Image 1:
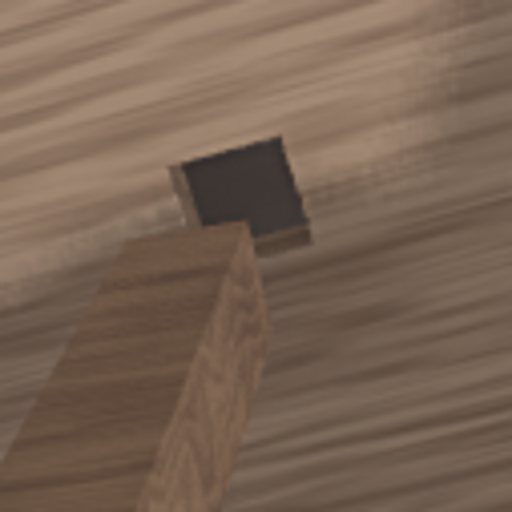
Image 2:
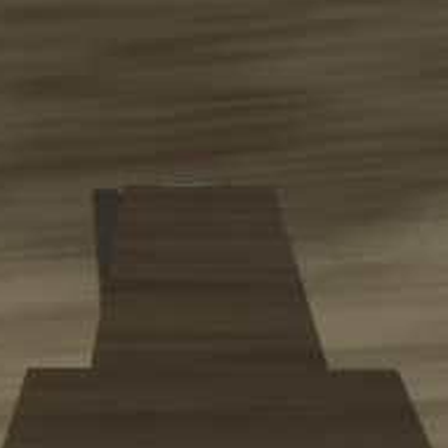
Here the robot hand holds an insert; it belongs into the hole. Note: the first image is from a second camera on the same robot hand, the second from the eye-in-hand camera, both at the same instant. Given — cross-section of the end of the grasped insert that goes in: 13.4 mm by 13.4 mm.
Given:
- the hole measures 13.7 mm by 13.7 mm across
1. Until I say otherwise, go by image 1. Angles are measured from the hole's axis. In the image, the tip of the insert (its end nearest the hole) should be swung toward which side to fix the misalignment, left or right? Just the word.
left
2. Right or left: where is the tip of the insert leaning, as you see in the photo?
right
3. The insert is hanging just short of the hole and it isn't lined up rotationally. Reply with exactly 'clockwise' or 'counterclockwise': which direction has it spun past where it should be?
clockwise
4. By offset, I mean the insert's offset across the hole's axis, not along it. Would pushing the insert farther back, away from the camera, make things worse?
Yes
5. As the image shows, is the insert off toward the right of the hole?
No
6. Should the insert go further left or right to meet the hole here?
right
